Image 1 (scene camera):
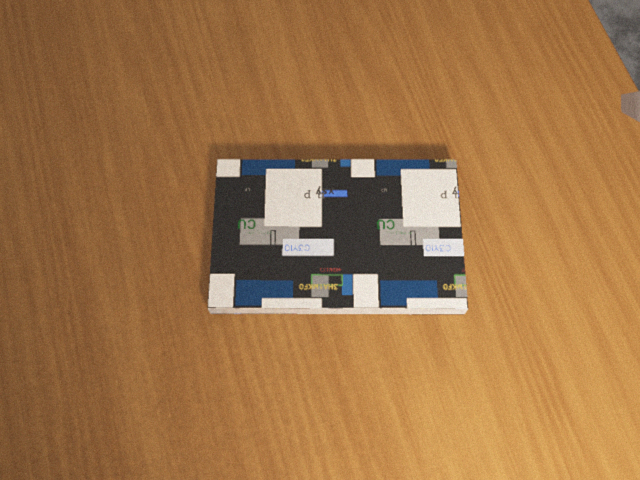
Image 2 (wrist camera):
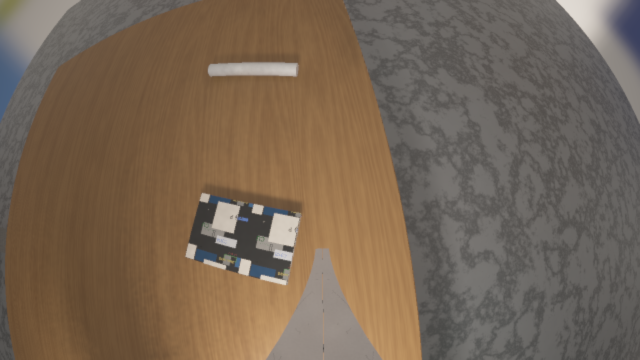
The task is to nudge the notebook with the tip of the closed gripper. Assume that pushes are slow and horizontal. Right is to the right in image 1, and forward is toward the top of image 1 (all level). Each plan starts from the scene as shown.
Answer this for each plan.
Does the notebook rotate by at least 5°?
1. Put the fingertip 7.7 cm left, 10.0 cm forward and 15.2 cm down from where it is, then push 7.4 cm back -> Yes.
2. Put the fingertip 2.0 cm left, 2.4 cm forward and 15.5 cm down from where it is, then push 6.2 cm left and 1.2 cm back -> No.
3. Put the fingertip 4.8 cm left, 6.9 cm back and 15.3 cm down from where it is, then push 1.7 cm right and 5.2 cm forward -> Yes.
